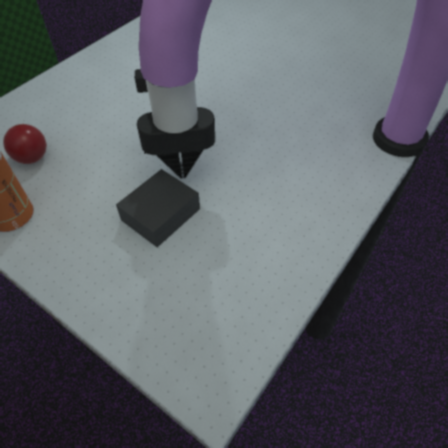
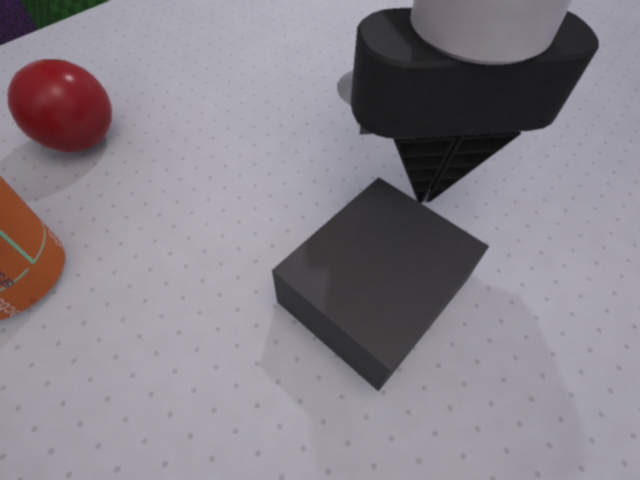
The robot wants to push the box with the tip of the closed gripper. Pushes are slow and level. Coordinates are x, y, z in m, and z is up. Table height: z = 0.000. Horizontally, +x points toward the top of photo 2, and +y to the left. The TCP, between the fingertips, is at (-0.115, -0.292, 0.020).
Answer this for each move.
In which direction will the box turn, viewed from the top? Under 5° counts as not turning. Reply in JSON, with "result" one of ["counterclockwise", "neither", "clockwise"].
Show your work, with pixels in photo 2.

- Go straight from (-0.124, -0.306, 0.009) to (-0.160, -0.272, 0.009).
Center of mass: (378, 275)
Path: (439, 216) to (396, 262)
The line of the push goes through the center of mass.
That leaves almost no lever to turn it.
Answer: {"result": "neither"}
